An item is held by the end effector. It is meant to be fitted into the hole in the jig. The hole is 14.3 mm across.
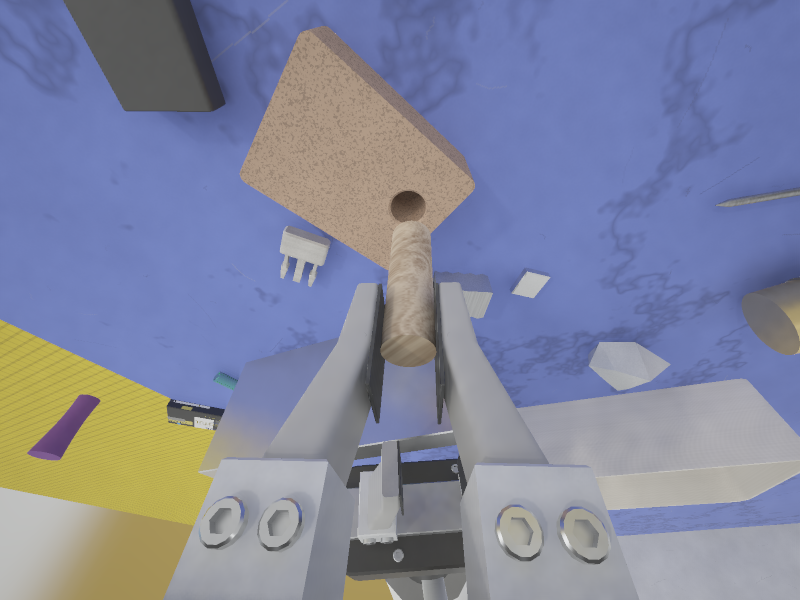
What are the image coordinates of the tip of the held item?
[411, 237]

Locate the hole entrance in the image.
[408, 209]

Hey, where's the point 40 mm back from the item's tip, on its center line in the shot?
[409, 322]

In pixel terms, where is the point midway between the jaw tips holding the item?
[409, 307]

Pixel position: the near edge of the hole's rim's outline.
[407, 192]

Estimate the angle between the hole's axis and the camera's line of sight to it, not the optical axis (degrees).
27.7 deg

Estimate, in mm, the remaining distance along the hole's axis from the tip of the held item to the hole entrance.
18.1 mm

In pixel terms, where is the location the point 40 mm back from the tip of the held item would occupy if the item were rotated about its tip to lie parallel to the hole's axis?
[414, 319]

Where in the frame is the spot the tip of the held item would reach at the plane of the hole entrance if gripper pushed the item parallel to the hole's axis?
[410, 213]

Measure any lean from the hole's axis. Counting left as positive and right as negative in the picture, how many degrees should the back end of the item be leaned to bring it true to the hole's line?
-2.0°

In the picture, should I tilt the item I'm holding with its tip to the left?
Yes

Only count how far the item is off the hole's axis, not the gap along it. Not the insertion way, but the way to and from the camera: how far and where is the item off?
1.8 mm too far from the camera

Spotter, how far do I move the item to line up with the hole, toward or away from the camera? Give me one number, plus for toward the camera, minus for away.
+1.8 mm
